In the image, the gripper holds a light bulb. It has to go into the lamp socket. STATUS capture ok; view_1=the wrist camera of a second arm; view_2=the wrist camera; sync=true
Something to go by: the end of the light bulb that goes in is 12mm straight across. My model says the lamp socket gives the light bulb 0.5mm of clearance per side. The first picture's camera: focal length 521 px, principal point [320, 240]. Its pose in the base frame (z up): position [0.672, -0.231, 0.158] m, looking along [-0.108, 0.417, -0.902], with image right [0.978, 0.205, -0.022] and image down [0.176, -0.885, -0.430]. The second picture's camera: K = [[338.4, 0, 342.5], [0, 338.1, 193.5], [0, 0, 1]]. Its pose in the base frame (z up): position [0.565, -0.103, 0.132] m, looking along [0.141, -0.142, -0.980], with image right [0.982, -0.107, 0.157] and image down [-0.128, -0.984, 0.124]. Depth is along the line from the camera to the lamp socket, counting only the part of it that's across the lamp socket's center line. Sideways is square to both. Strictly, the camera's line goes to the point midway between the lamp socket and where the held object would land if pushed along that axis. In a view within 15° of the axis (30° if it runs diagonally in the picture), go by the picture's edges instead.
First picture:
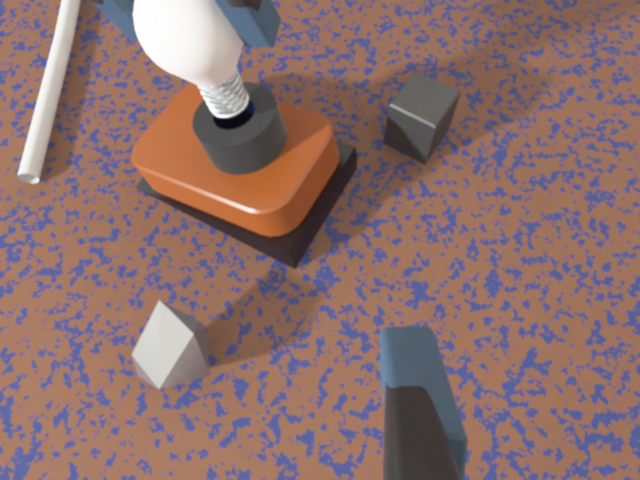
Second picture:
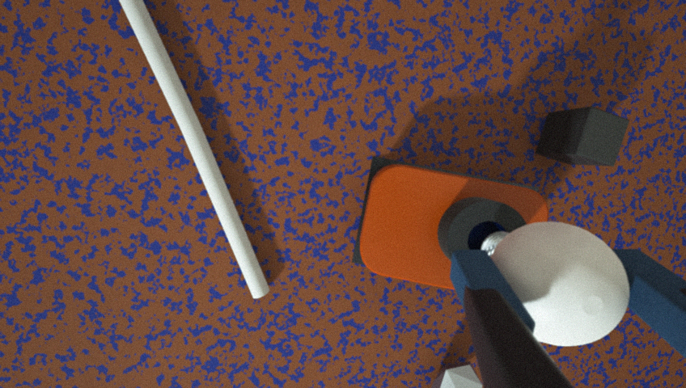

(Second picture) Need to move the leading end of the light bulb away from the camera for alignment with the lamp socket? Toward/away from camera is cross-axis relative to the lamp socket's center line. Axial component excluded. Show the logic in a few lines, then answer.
The second picture: leading end at [499, 250], lamp socket at [488, 241]
The first picture: leading end at [229, 103], lamp socket at [233, 113]
Let g be the gap along the axis, d the offset away from the second picture's camera, and s the offset downward in the second picture
s ≈ 0.5 mm
In the second picture it looks 4.0 mm out along the axis: 0.41 g + 0.91 d = 4.0
In the first picture it looks 2.8 mm out along the axis: 0.76 g - 0.62 d - 0.2 s = 2.8
Solving: g = 5.4 mm, d = 2.0 mm
Final answer: no
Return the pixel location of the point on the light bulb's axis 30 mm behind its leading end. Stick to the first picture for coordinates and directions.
[187, 12]
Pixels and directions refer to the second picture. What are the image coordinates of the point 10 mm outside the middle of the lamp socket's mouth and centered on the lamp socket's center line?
[501, 249]
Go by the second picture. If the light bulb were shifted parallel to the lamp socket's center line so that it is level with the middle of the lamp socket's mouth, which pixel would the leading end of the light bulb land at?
[492, 245]
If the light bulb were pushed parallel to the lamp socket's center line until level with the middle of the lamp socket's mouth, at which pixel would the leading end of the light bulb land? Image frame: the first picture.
[236, 117]
